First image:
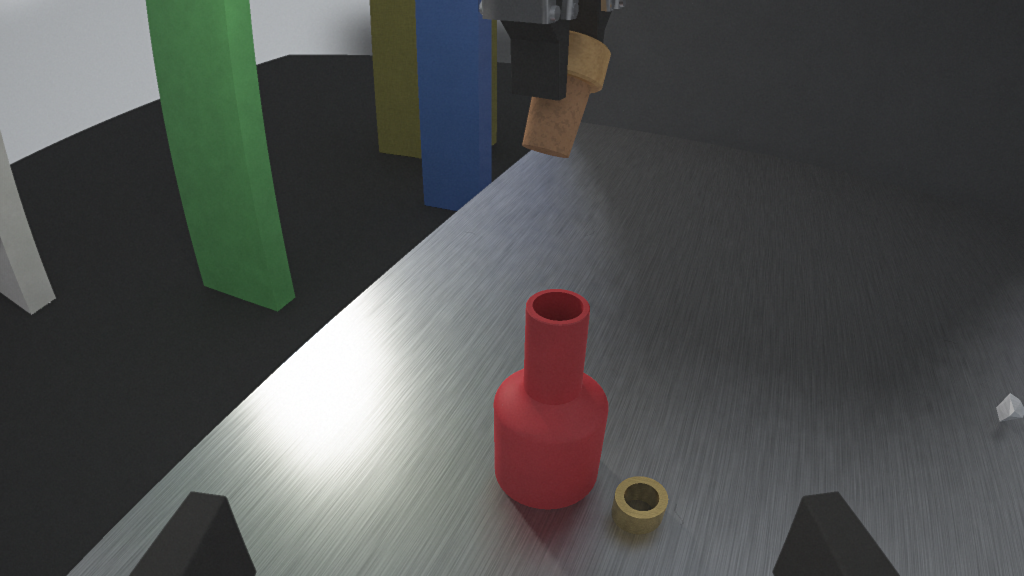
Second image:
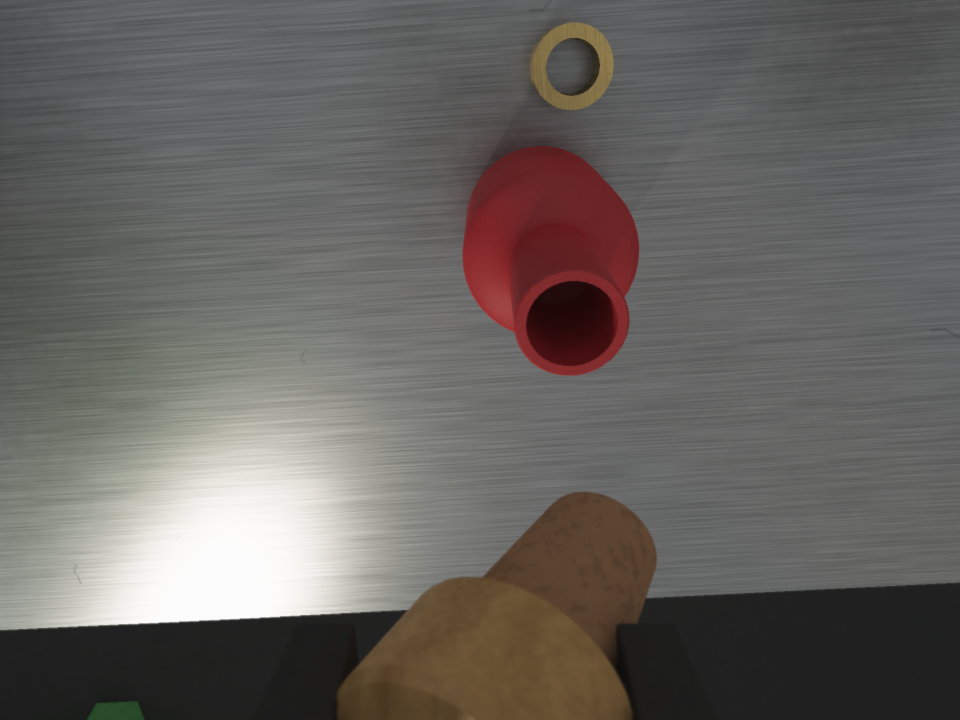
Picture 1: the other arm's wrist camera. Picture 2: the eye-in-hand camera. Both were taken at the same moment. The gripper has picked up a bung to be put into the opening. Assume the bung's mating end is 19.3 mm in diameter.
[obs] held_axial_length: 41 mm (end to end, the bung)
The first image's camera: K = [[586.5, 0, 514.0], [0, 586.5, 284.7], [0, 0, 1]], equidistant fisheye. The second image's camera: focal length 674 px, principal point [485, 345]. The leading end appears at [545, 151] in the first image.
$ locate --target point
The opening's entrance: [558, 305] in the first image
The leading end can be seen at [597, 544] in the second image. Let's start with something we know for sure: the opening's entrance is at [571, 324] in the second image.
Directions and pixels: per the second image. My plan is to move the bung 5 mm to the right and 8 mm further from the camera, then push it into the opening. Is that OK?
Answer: Not yet. That move goes the wrong way. Tilt the bung's tail end 27 deg to the right and 11 deg further from the camera, pivoting on its leading end. Shift the bung 5 mm to the right and 8 mm nearer to the camera. Then guide it straight in.
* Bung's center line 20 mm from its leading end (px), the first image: [559, 97]
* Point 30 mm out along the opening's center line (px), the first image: [562, 236]
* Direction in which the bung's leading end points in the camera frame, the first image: [-0.26, 0.96, 0.12]
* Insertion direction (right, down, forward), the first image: [-0.01, 0.84, 0.54]
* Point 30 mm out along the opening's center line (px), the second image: [591, 388]
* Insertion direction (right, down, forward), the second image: [0.00, -0.40, 0.92]
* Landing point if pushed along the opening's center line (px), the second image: [556, 363]
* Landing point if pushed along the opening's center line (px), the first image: [539, 296]
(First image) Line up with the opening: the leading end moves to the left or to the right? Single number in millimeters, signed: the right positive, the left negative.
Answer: 7
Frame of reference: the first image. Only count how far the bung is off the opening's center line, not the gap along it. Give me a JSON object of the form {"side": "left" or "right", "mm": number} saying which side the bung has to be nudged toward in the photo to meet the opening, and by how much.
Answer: {"side": "right", "mm": 7}
